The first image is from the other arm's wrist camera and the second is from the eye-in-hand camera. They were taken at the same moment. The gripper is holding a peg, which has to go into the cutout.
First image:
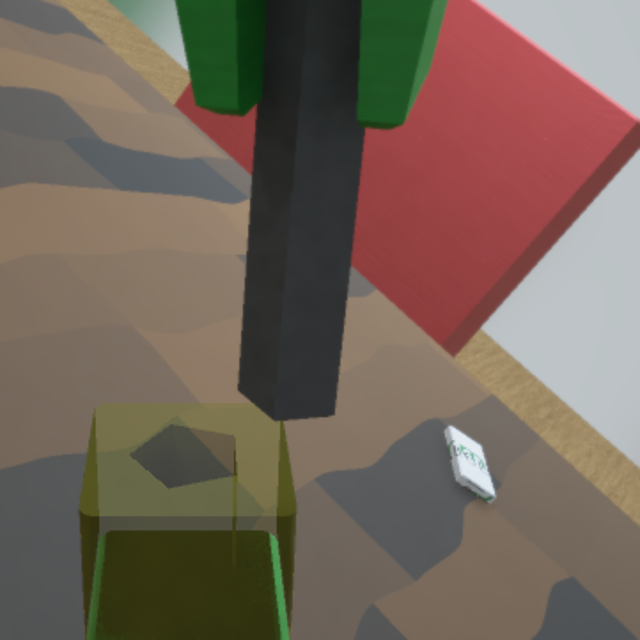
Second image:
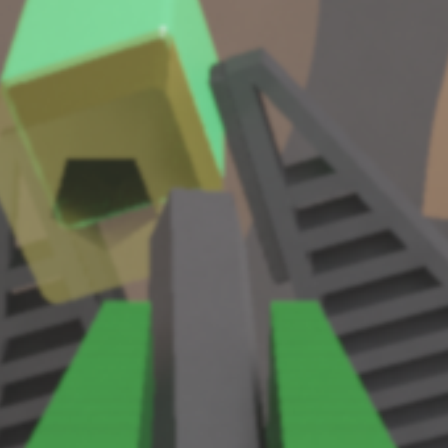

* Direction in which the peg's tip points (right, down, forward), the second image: [-0.03, -0.59, 0.81]
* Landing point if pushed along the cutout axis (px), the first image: (287, 466)
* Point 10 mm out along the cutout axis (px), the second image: (94, 258)
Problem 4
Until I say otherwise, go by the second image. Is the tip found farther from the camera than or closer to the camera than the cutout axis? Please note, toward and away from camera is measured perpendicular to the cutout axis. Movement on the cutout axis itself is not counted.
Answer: Closer
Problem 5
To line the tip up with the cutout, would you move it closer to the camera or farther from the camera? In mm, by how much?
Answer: Farther, 2 mm
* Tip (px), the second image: (198, 226)
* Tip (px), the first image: (290, 398)
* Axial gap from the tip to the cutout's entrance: 6 mm
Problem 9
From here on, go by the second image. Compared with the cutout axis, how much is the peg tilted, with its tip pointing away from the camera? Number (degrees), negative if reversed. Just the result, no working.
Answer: +1
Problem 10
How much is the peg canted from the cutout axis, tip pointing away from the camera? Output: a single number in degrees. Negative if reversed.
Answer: +1
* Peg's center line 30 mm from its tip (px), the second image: (209, 440)
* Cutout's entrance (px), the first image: (187, 454)
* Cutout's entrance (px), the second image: (103, 200)
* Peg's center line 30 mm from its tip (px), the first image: (324, 12)
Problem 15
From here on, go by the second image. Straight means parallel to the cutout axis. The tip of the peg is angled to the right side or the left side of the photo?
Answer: It is angled to the left side.
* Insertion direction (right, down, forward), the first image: [0.00, 0.93, 0.37]
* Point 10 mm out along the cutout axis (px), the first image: (187, 346)
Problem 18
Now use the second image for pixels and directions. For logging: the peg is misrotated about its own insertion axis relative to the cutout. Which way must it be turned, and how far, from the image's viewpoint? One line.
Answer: counterclockwise 5 degrees
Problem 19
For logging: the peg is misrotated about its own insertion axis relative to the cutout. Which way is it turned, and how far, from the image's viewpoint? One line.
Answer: clockwise 5 degrees
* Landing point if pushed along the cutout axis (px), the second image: (199, 191)
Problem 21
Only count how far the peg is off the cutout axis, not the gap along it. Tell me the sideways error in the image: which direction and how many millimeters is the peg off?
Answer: Right, 8 mm
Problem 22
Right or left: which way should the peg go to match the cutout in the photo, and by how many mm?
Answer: Left, 8 mm
